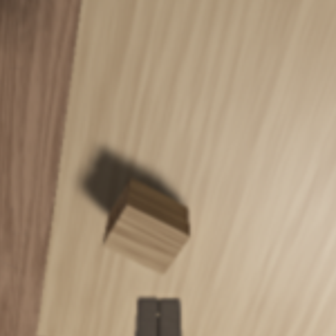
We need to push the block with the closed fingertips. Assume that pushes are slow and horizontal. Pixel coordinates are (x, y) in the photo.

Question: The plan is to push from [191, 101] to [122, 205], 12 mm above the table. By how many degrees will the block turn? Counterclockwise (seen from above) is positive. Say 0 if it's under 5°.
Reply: 50
